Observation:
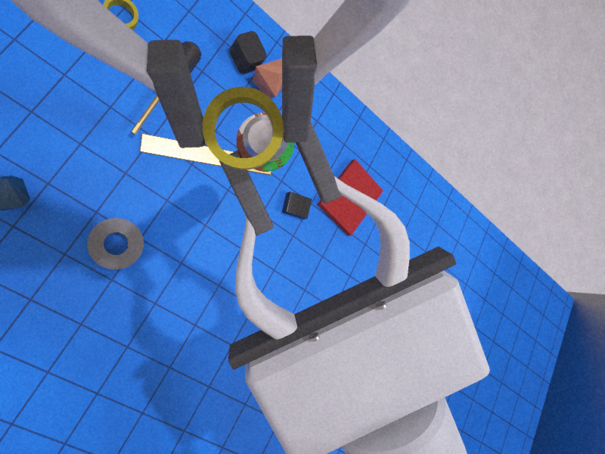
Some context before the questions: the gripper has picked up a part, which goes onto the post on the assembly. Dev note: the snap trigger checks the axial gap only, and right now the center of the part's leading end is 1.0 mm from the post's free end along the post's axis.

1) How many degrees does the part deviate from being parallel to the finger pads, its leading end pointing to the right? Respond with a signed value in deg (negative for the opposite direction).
-2

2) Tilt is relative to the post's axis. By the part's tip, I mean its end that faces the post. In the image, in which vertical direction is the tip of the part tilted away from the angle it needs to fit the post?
Down

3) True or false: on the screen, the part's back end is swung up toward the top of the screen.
True

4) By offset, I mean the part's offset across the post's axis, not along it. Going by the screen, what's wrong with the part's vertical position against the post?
It's high

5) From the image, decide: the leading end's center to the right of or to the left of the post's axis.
Left

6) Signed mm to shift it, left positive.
-7.7 mm
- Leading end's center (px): [244, 131]
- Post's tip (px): [265, 137]
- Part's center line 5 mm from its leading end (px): [243, 129]
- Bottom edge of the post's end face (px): [265, 155]
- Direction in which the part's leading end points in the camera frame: [-0.11, -0.07, 0.99]
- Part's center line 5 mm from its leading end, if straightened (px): [243, 130]
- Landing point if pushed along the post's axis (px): [244, 132]
